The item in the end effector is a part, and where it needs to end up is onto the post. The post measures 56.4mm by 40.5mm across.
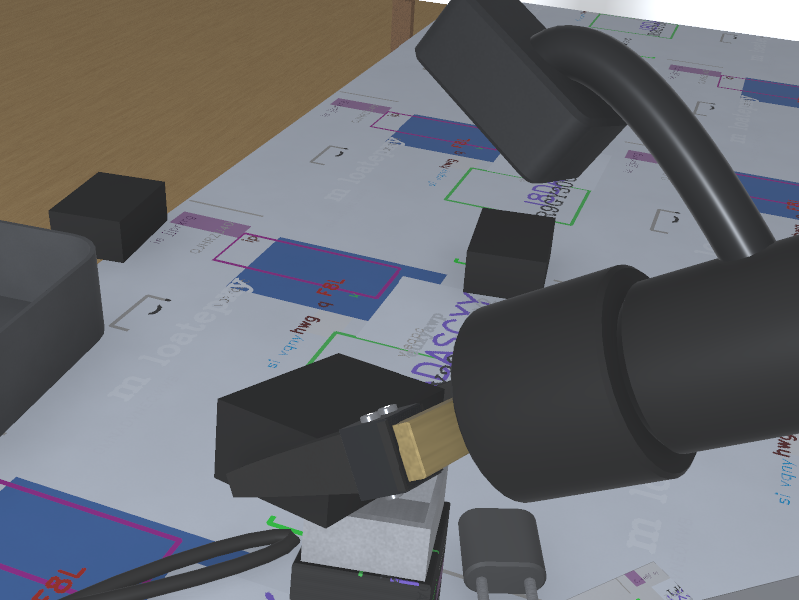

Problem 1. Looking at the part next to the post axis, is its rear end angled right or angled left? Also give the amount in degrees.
0°
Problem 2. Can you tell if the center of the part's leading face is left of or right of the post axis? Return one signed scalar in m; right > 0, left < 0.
-0.0181
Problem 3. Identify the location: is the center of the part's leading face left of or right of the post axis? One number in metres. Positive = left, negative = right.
0.0181
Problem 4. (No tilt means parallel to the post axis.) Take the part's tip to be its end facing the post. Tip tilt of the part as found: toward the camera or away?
As found, the tip is tilted 2° away from the camera.
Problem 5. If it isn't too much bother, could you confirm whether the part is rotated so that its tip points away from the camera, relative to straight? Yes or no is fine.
Yes
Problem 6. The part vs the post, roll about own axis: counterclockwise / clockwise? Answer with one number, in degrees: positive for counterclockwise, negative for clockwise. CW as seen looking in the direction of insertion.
-26
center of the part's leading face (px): x=329, y=470
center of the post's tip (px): x=382, y=481
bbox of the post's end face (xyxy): [304, 441, 449, 529]
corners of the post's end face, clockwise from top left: x=340, y=441, x=449, y=457, x=431, y=529, x=304, y=509
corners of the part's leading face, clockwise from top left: x=213, y=478, x=332, y=423, x=437, y=463, x=325, y=529
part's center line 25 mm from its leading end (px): x=334, y=402
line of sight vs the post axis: 65°
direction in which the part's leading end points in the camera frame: [-0.09, 0.95, 0.28]
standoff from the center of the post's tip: 0.0021 m
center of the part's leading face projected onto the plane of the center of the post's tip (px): x=329, y=476
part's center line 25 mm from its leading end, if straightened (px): x=335, y=401
